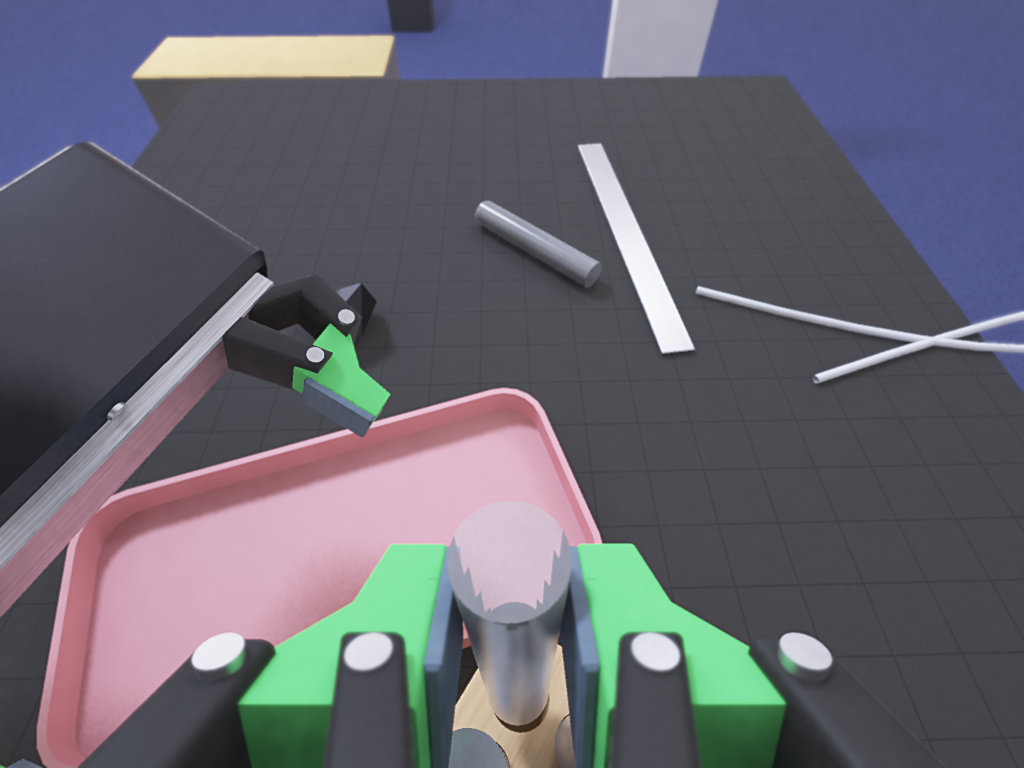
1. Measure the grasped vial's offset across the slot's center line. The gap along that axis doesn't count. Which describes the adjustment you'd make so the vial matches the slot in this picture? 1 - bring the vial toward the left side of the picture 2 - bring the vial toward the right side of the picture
2

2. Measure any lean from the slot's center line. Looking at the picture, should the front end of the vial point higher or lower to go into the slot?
higher

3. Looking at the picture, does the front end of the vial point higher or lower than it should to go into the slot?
lower

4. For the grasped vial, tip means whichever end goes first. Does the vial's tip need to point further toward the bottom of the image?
No
